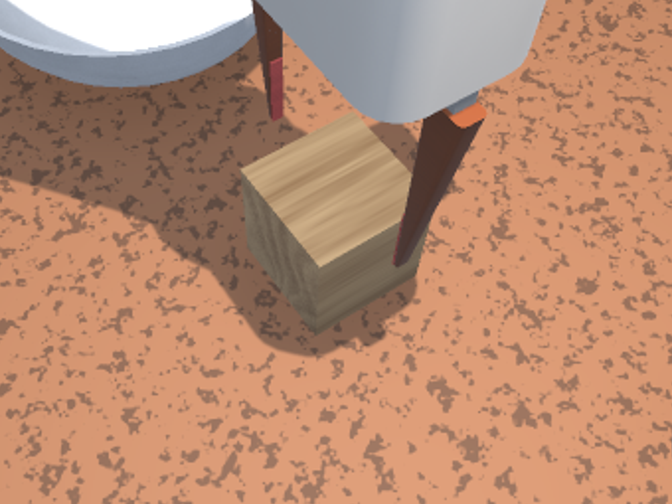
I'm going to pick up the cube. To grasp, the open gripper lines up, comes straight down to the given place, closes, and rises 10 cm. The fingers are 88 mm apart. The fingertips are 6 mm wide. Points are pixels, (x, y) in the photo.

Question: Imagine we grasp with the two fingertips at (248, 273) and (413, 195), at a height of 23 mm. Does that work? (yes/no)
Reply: yes
